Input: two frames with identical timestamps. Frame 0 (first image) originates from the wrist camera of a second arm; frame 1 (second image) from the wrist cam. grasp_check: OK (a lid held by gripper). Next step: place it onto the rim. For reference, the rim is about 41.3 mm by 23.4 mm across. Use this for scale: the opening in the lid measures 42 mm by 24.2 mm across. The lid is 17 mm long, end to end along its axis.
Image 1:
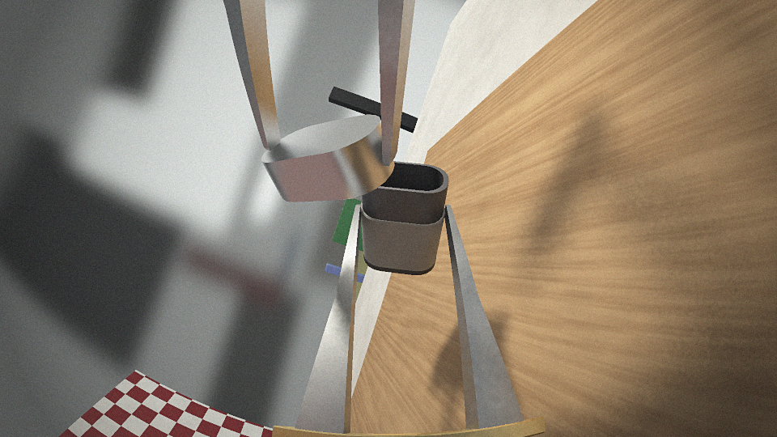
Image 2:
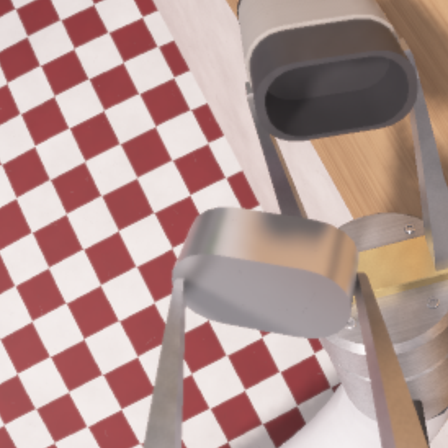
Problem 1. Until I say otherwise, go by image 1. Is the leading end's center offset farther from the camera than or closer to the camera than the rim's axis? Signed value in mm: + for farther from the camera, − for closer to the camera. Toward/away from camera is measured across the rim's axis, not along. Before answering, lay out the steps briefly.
Image 1: leading end at [334, 178], rim at [404, 175]
Image 2: leading end at [273, 249], rim at [338, 97]
Let g be the gap along the axis, d the offset away from image 1's camera, and s the offset to the right in image 1
s ≈ -28.5 mm
In image 1 it looks -2.2 mm out along the axis: 0.82 g + 0.56 d + 0.07 s = -2.2
In image 2 it looks 31.7 mm out along the axis: 0.55 g - 0.83 d + 0.01 s = 31.7
Solving: g = 17.9 mm, d = -26.6 mm
Answer: -26.6
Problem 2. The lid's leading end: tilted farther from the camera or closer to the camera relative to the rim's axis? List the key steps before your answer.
Leading end at [334, 178]
10 mm back along its center line: [323, 154]
If it were straight, that would be at [331, 153]
The difference has a component of 1.4 px farther from the camera
At about 1.54 px/mm, that's 1.4 / 1.54 = 0.9 mm
Its tail end leans asin(0.9 / 10) = 5° that way, so its leading end points closer to the camera
Answer: Closer
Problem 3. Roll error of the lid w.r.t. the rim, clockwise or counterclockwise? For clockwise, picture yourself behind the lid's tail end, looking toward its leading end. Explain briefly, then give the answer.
Across its leading end, its midline runs from [288, 182] to [392, 173]
Matched to the rim, that would run from [284, 188] to [394, 167]
So it's rolled about 10° clockwise
Answer: Clockwise
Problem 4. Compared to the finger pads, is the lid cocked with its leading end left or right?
Right
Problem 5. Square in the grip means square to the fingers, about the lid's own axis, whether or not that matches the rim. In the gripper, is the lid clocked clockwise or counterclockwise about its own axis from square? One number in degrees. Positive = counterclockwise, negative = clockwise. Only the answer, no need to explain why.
0
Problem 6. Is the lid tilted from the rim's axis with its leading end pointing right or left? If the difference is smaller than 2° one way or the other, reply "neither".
Right
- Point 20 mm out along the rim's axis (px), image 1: [407, 137]
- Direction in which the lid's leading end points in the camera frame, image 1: [0.27, 0.75, 0.60]
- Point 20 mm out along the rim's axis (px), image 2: [354, 144]
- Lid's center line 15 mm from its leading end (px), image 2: [261, 293]
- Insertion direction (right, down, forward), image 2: [-0.07, -0.77, 0.64]
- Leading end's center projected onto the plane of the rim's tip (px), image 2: [267, 204]
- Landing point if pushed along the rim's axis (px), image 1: [339, 215]
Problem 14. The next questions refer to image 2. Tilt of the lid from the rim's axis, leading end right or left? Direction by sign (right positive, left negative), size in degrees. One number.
17
